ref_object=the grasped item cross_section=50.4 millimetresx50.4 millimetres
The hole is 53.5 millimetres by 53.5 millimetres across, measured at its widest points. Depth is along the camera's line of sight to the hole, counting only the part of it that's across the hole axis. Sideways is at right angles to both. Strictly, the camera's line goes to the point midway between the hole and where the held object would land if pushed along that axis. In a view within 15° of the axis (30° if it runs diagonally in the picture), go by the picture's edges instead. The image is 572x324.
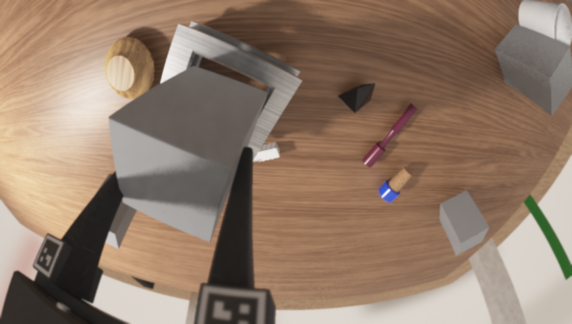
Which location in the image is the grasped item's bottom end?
(220, 112)
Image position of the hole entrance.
(217, 105)
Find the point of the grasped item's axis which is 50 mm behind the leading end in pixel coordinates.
(185, 156)
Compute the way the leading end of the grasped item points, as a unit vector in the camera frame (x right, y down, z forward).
[0.09, -0.58, 0.81]
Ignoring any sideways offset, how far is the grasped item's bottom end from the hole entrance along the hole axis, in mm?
3.1 mm
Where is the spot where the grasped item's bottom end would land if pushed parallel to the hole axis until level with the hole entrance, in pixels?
(221, 110)
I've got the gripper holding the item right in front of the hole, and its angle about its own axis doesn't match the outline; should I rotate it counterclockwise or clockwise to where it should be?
Rotate it 7° clockwise.
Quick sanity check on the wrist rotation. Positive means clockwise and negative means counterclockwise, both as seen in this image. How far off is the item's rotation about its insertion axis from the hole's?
-7°
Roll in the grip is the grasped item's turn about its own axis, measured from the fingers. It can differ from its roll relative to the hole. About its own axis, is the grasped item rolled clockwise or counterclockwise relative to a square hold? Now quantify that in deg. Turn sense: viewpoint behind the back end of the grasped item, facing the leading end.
Clockwise, 23°
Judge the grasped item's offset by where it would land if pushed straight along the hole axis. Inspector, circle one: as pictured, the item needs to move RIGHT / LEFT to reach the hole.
Left
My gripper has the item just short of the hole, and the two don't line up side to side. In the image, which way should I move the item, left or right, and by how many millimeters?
Left, 4.1 mm
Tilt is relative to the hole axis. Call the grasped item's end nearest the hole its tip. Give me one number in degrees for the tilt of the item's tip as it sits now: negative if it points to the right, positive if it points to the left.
-6°
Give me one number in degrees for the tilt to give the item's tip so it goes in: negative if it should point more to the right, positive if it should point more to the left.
+6°
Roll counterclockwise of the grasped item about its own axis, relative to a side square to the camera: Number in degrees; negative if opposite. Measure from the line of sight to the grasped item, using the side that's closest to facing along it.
23
